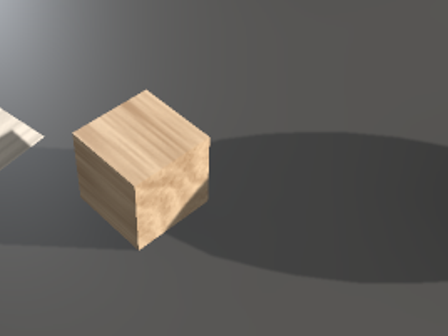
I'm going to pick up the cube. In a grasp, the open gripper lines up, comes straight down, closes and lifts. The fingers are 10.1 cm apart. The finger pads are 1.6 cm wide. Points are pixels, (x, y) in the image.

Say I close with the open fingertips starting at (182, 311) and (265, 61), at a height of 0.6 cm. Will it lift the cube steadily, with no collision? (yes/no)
no
